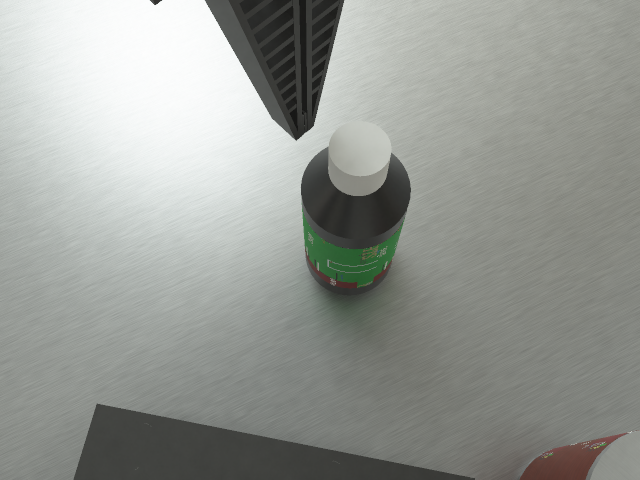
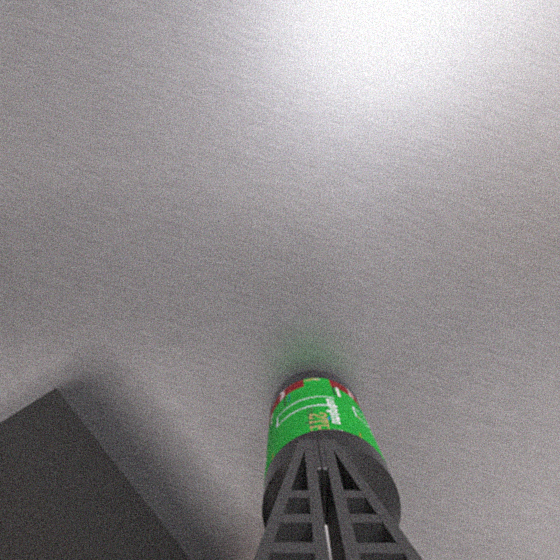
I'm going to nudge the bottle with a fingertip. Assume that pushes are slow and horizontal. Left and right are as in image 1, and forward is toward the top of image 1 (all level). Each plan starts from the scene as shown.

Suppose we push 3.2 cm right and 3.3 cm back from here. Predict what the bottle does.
It starts to tip over.

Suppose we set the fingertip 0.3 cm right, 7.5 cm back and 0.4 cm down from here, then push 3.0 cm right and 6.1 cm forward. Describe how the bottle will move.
It starts to tip over.

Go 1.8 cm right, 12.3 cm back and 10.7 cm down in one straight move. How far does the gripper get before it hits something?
About 2.5 cm

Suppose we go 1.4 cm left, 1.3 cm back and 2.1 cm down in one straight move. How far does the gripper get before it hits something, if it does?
All the way
